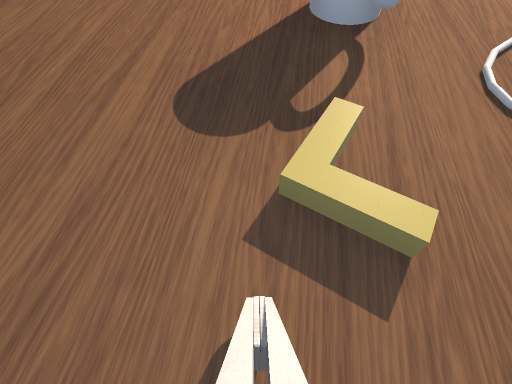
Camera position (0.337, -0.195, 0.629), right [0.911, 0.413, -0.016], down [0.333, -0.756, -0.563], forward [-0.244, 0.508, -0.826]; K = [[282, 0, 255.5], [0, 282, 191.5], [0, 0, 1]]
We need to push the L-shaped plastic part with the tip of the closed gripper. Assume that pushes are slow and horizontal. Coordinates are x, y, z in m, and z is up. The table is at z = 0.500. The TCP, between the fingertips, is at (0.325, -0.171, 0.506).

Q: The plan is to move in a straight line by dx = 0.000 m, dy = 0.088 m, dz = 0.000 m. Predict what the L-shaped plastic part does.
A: It slides, and turns clockwise by about 30° (seen from above).

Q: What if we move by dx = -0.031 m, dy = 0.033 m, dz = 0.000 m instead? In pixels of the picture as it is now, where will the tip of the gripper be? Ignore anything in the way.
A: (228, 215)
